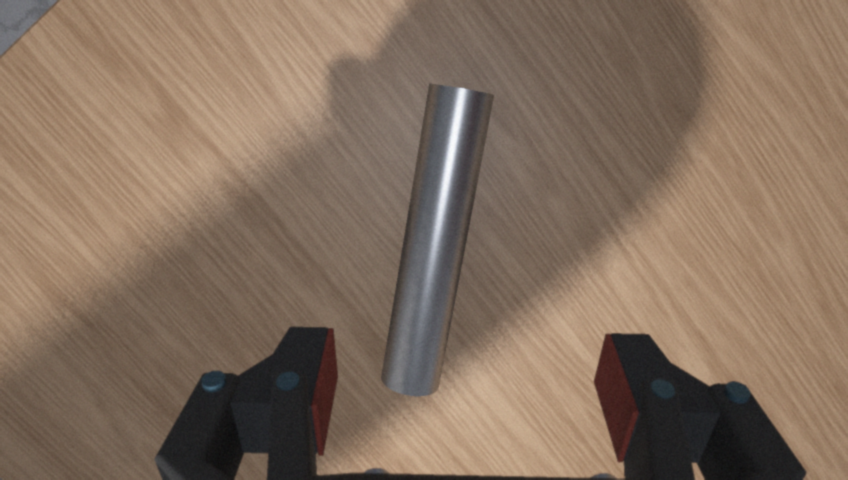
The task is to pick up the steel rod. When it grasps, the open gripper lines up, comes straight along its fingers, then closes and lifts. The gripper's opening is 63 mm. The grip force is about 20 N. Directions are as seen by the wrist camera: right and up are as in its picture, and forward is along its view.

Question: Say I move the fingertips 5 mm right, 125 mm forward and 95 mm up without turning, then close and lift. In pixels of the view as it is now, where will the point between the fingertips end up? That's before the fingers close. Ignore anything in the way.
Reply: (458, 92)

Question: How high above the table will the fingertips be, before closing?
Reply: 17 mm

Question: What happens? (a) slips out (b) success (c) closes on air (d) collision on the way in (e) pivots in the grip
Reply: e
